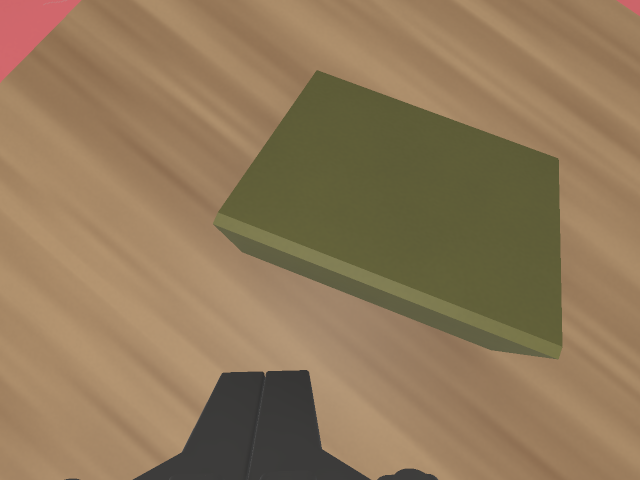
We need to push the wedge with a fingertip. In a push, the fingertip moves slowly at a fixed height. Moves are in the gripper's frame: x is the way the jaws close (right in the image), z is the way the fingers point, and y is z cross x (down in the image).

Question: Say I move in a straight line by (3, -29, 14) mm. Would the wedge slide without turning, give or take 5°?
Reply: No

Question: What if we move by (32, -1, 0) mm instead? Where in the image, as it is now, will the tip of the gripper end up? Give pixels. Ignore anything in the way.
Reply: (444, 383)
